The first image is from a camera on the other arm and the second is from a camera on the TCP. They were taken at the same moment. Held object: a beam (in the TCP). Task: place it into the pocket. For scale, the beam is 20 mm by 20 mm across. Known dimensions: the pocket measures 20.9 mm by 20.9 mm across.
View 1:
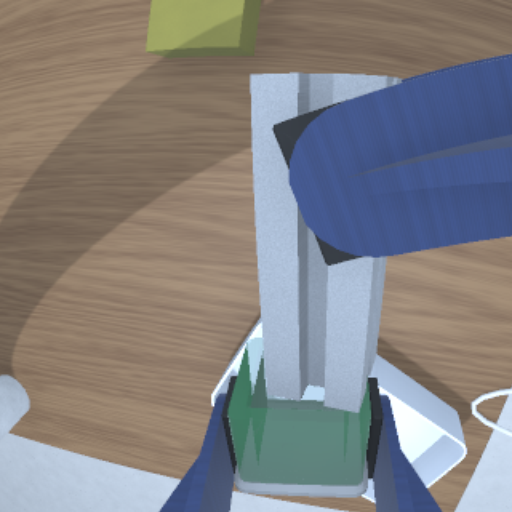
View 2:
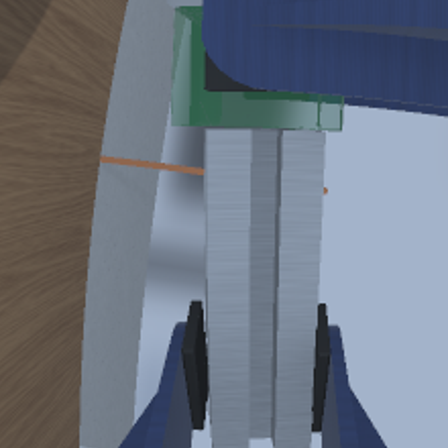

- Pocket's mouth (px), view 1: [302, 375]
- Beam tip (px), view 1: [324, 374]
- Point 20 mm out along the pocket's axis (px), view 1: [301, 296]
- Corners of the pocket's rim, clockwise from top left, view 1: [262, 347], [347, 349], [349, 408], [249, 404]
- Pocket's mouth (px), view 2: [263, 126]
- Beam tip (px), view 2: [260, 128]
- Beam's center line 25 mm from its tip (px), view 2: [257, 259]
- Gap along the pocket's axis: 0 mm
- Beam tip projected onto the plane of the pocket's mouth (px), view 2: [260, 127]
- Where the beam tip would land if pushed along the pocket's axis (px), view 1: [324, 375]
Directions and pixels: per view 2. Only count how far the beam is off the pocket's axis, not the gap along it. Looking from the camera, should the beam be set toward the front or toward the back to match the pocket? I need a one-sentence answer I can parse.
It should be set toward the back.
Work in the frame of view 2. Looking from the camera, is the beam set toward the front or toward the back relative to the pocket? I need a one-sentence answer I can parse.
It is set toward the front.
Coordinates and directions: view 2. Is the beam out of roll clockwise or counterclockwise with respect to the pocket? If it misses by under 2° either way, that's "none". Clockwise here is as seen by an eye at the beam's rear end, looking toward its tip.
Clockwise
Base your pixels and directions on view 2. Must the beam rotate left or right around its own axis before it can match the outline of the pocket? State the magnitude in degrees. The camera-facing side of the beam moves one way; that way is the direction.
14° left
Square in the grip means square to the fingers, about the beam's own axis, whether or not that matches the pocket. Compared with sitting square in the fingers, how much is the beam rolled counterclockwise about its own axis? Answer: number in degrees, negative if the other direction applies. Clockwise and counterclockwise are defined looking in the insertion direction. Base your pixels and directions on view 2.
-9
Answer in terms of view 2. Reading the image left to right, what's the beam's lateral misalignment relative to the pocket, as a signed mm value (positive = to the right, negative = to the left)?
-1 mm
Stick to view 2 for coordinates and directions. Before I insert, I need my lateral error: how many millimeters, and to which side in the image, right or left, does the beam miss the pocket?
1 mm, left
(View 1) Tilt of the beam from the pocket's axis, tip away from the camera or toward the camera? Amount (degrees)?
1° away
